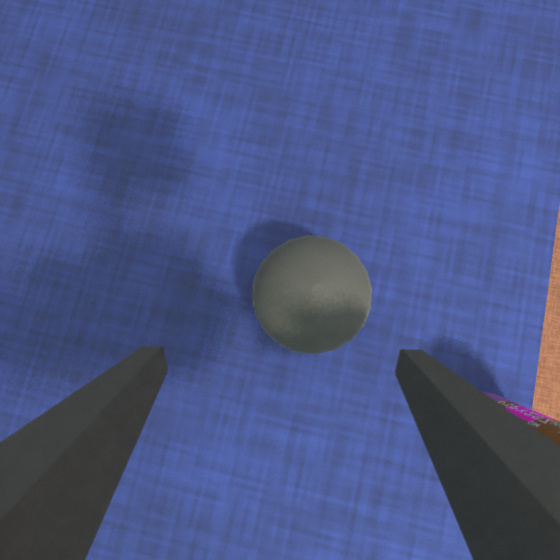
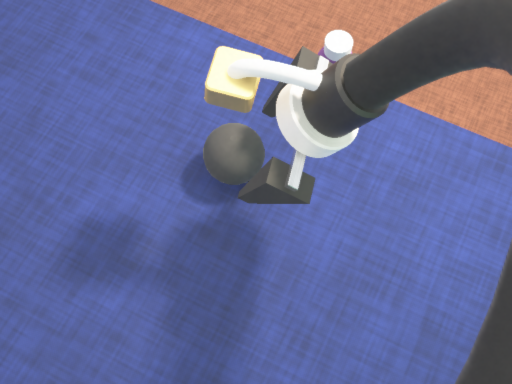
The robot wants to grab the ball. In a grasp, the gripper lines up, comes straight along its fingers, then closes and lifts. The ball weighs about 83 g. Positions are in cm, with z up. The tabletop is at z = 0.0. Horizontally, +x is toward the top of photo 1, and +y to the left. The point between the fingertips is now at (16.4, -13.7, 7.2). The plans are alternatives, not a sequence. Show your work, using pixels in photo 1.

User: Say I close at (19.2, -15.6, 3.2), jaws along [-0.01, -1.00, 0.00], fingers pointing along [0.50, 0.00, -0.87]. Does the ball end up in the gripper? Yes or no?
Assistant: Open fingertips: (235, 292) and (397, 294)
Their height above the table: 3.2 cm
Way in: clear.
The fingers overlap it by 3.2 cm from their tips.
Width at the pads: 6.4 cm
Once gripped, the pads press on it about 5° from head-on.
Weight: about 83 g
Center of mass: (310, 294)
The pads can hold that.
Answer: Yes

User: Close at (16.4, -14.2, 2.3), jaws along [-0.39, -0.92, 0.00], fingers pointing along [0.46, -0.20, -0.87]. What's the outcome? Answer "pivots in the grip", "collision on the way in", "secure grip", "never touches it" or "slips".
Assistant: Open fingertips: (219, 310) and (362, 372)
Their height above the table: 2.3 cm
Way in: clear.
The fingers overlap it by 1.5 cm from their tips.
They meet a corner or a slope.
That's too steep for friction to hold.
Answer: slips

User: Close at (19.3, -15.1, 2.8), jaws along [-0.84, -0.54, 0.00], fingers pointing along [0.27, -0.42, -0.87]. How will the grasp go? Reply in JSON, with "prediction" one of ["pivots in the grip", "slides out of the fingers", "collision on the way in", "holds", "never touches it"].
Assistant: Open fingertips: (264, 227) and (351, 359)
Their height above the table: 2.8 cm
Way in: clear.
The fingers overlap it by 3.5 cm from their tips.
Width at the pads: 6.4 cm
Once gripped, the pads press on it head-on.
Weight: about 83 g
Center of mass: (310, 294)
The pads can hold that.
Answer: {"prediction": "holds"}

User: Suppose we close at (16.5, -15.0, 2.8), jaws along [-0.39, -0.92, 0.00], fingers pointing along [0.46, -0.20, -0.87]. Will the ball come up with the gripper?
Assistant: Open fingertips: (231, 310) and (379, 374)
Their height above the table: 2.8 cm
Way in: clear.
The fingers overlap it by 1.7 cm from their tips.
They only catch its edge, so the first finger pushes it aside.
Answer: No.

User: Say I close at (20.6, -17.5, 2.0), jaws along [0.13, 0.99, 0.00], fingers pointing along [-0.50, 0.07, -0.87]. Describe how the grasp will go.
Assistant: Open fingertips: (271, 261) and (418, 280)
Their height above the table: 2.0 cm
Way in: a finger hits the ball at (270, 253).
Answer: A finger hits the ball on the way in.
